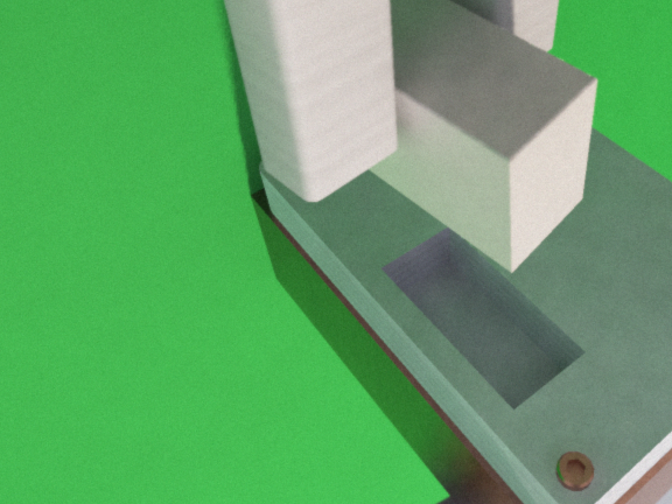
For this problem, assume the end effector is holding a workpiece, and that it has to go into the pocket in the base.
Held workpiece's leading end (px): (445, 166)
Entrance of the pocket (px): (478, 308)
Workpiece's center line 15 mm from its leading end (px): (435, 92)
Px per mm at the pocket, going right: 5.2
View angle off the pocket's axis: 35°
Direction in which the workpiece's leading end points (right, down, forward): [0.08, 0.57, 0.82]
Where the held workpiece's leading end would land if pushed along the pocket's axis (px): (447, 330)
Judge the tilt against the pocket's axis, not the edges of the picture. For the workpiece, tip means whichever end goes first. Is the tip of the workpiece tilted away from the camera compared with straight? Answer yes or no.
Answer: yes
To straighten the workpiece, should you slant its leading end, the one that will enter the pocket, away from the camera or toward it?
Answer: toward
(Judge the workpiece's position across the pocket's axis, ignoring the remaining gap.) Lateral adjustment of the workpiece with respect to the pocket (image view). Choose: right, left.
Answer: Right
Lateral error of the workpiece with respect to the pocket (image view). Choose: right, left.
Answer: Left
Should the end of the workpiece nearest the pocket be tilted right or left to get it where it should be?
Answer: left
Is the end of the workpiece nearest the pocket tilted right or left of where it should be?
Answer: right
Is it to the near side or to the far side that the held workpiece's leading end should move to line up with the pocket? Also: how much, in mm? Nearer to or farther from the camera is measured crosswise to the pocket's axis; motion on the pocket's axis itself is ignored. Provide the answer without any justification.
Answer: 5.2 mm to the far side
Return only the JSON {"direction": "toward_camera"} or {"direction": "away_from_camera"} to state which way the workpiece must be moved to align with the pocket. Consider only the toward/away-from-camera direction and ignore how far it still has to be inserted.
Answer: {"direction": "away_from_camera"}
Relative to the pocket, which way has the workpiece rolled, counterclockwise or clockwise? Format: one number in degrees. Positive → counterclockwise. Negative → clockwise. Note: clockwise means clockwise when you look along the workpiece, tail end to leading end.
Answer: 8
